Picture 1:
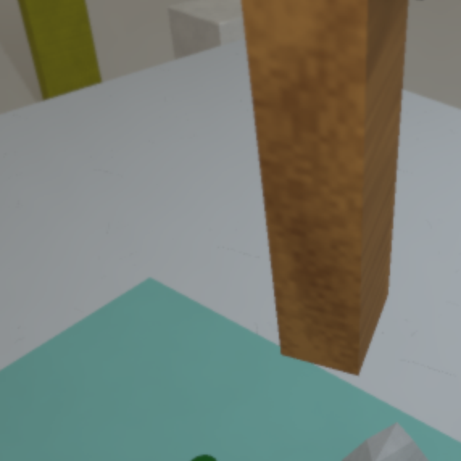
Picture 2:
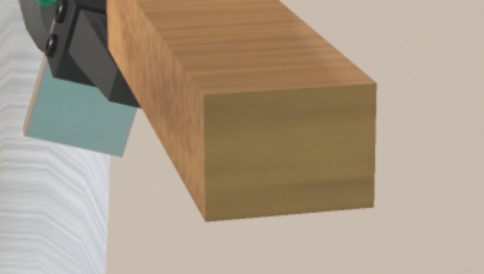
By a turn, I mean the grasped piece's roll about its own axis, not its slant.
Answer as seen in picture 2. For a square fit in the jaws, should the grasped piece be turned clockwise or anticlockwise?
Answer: Clockwise

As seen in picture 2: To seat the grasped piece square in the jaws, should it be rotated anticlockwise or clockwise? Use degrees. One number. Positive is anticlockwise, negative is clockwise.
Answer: -17

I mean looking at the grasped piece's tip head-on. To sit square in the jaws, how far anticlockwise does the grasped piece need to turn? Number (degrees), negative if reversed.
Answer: -17
